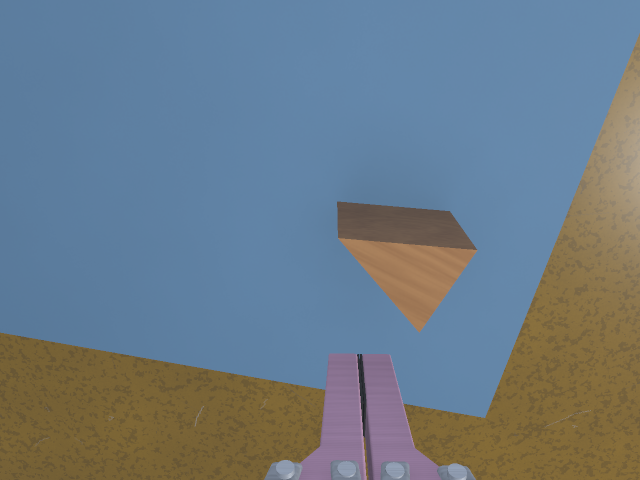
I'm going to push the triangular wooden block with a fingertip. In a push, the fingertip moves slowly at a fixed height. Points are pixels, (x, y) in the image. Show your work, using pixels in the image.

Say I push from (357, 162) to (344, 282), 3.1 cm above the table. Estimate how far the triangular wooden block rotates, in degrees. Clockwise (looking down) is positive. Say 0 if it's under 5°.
Center of mass: (403, 251)
Looking along the push, its line passes 2.1 cm right of the center of mass.
Pushing on the right turns it counterclockwise.
Answer: -59
